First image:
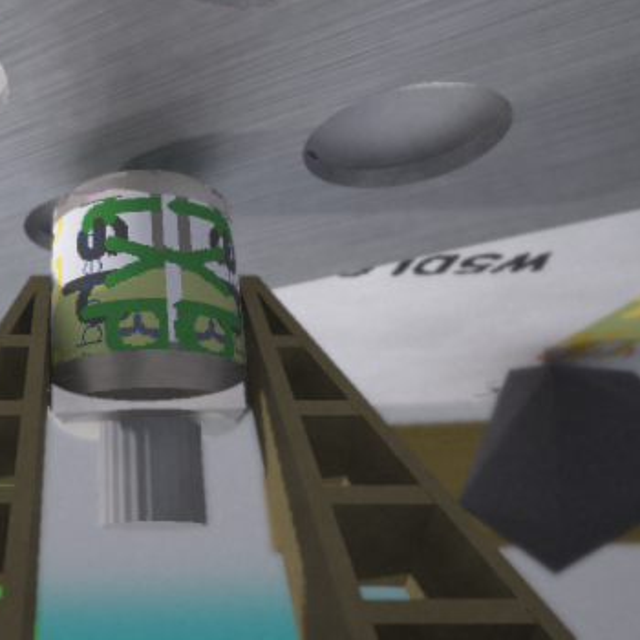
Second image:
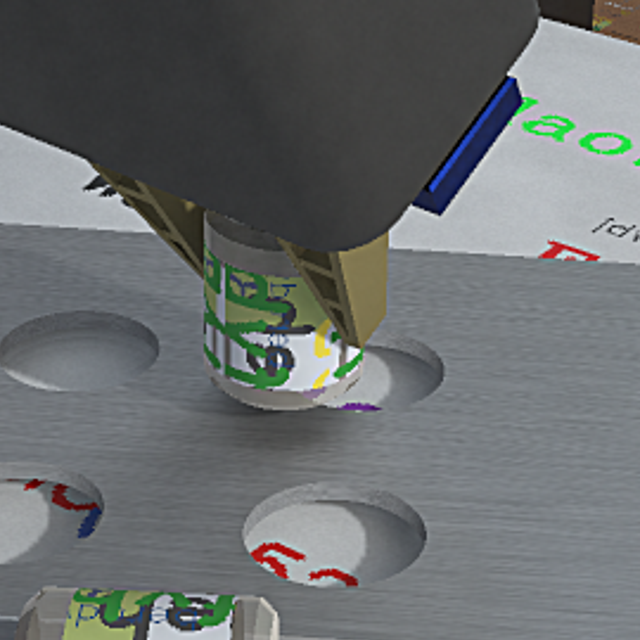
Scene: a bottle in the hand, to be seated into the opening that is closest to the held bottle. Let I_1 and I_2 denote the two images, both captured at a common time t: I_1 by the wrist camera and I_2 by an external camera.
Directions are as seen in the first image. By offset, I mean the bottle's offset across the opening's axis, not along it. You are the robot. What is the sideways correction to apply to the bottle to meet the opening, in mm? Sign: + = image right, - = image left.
-6 mm
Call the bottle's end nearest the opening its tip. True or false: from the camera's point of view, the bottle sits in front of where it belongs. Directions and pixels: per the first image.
True
